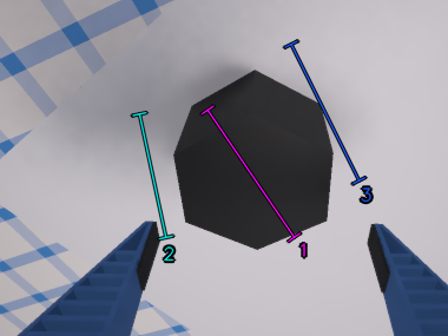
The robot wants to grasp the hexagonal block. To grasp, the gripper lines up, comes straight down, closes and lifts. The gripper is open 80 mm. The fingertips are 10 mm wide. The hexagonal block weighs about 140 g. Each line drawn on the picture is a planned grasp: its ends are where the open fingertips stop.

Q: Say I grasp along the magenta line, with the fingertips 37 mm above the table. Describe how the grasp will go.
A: It's held firmly, and lifts cleanly.
